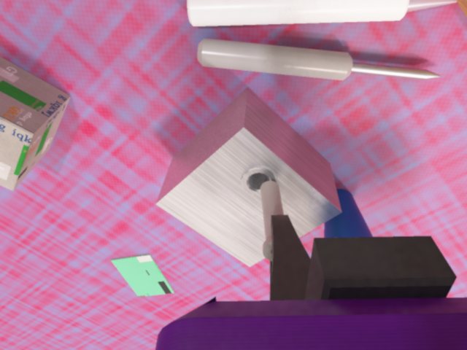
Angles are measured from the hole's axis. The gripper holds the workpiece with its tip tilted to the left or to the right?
The tip is tilted to the left.

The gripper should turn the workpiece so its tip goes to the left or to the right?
So the tip goes to the right.

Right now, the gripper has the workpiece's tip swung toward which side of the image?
Left

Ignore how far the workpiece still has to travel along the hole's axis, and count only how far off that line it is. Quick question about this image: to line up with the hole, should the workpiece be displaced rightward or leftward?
It should be displaced leftward.

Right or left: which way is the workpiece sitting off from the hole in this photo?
right

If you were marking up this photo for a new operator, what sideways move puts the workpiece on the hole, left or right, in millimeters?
Left, 4.2 mm
